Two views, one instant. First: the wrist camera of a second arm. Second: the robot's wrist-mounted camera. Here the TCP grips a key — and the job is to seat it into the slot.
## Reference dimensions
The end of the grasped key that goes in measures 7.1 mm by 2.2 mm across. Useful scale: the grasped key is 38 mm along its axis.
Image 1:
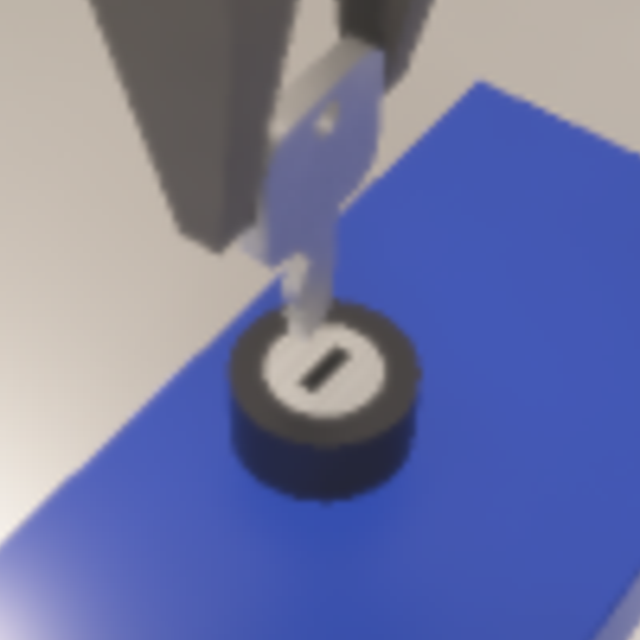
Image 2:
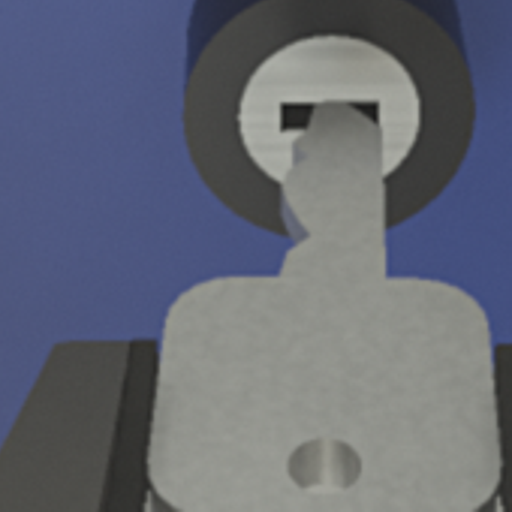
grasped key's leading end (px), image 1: (303, 332)
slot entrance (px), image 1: (324, 369)
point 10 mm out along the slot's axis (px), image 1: (327, 309)
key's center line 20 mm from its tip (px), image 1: (309, 211)
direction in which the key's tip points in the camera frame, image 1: [0.03, 0.64, 0.77]
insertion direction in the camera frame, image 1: [0.03, 0.69, 0.72]
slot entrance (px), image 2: (329, 116)
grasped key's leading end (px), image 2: (330, 115)
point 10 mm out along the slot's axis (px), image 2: (335, 196)
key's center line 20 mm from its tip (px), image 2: (327, 309)
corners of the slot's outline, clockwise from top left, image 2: (279, 101), (380, 100), (379, 130), (279, 131)
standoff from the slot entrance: 4.5 mm
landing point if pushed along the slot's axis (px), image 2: (328, 81)
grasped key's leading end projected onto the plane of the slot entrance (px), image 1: (303, 358)
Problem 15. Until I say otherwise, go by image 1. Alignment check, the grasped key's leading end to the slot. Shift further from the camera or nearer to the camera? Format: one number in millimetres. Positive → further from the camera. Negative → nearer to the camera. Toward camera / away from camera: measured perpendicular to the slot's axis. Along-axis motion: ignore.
-1.5
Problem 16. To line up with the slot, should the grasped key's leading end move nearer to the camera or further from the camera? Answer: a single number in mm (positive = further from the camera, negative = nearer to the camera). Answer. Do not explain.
-1.5
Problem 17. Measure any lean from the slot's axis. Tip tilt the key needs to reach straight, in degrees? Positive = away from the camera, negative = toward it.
-3.9°
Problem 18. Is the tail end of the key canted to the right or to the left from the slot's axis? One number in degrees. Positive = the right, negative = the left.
0.8
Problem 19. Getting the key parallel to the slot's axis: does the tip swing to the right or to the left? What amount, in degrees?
0.8 degrees right
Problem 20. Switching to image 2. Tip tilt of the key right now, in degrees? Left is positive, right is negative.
-3.0°
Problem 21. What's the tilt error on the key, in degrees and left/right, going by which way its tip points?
3.0° right
